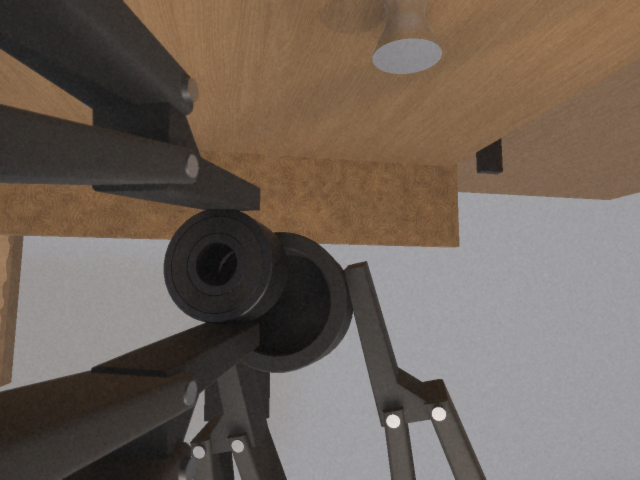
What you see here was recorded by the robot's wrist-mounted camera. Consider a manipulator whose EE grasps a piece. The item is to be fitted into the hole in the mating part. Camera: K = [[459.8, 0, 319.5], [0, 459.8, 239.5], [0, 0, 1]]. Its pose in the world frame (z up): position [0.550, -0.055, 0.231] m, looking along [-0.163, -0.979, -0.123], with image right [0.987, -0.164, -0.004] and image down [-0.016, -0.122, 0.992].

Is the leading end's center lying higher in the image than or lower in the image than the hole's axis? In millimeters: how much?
higher, 6.3 mm
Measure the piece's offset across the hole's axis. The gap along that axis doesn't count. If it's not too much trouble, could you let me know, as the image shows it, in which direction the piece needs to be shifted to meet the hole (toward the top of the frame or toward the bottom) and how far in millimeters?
Toward the bottom of the frame, 6.3 mm
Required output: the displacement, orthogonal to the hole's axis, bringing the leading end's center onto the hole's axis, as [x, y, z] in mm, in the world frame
[12.6, 0.4, 9.6]
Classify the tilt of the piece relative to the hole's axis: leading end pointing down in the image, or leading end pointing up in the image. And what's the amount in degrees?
up, 1°
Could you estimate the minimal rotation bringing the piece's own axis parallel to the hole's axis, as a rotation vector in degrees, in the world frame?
[0, 0, -2]
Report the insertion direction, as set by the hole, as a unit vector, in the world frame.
[0.00, -1.00, 0.05]
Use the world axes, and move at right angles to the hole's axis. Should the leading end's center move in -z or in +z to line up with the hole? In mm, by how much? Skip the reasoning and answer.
+z, 9.6 mm
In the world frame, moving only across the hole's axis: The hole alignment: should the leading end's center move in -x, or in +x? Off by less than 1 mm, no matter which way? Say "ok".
+x
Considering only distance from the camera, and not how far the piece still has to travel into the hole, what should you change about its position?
Move it closer to the camera
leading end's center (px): (237, 269)
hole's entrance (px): (277, 300)
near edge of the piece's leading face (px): (285, 282)
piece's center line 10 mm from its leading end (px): (225, 266)
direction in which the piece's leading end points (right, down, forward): [0.20, 0.16, 0.97]
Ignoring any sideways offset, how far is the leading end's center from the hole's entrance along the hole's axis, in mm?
Can't tell exactly from nearly end-on: probably 0 to 13 mm. A look from the side would help.
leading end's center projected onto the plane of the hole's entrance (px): (240, 271)
